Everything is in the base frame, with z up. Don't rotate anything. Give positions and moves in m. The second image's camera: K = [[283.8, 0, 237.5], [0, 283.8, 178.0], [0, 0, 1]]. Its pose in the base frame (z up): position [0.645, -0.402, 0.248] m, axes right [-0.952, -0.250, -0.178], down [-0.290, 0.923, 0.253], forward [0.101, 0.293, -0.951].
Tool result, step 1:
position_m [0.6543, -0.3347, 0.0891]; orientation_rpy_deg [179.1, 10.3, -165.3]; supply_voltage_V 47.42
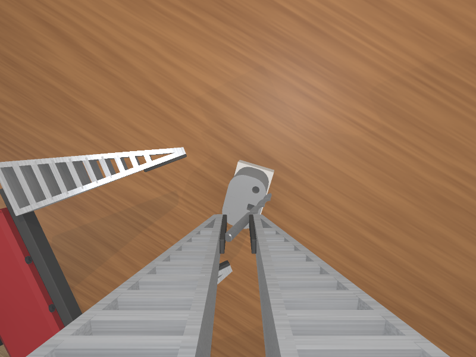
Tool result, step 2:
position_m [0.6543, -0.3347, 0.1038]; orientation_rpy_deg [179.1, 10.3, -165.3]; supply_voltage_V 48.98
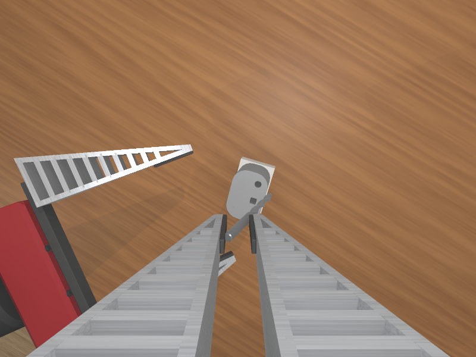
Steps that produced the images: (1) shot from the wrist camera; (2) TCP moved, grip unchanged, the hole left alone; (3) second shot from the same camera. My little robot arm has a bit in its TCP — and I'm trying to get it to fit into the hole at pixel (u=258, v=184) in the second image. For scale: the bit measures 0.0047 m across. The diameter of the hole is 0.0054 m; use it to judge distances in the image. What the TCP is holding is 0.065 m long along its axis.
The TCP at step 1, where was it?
[0.6543, -0.3347, 0.0891]
